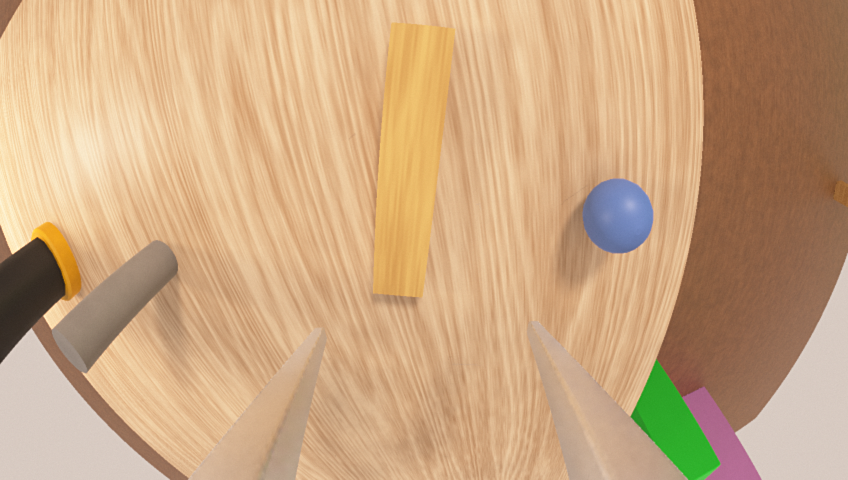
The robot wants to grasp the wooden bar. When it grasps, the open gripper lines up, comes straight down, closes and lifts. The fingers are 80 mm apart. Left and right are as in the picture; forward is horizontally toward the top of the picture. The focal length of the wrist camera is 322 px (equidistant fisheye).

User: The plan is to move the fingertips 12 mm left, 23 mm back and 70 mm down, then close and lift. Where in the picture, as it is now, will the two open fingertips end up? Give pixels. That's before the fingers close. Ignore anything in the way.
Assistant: (339, 283) and (470, 280)

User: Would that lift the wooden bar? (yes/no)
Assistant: yes

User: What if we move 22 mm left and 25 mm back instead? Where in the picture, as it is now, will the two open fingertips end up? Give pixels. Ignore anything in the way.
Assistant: (290, 370) and (467, 371)

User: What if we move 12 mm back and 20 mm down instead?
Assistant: (339, 324) and (511, 319)

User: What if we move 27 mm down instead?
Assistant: (338, 294) and (512, 289)

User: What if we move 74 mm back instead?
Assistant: (352, 429) and (499, 425)
